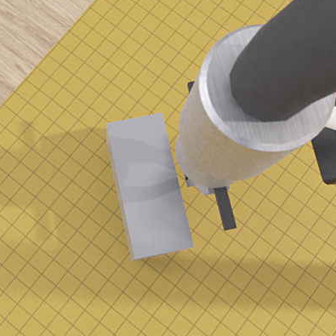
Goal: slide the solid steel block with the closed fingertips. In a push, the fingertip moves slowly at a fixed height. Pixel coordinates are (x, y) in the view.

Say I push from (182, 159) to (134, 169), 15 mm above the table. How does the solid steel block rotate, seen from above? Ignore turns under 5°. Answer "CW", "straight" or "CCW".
CCW
